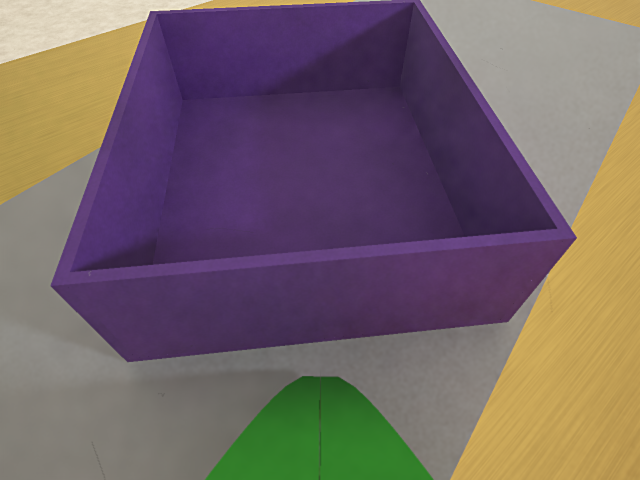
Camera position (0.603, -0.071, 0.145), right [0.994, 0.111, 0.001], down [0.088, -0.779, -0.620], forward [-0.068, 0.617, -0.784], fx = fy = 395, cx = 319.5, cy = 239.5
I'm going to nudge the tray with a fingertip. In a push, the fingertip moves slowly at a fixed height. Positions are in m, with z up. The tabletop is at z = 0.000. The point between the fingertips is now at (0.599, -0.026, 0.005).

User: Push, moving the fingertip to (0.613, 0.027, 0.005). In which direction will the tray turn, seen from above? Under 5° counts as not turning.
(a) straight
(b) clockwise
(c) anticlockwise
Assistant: c

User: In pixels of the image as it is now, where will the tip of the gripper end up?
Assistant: (368, 267)

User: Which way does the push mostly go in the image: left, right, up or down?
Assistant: up

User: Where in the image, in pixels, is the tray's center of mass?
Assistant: (303, 158)

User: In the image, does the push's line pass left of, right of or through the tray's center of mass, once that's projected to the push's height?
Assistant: Right of it
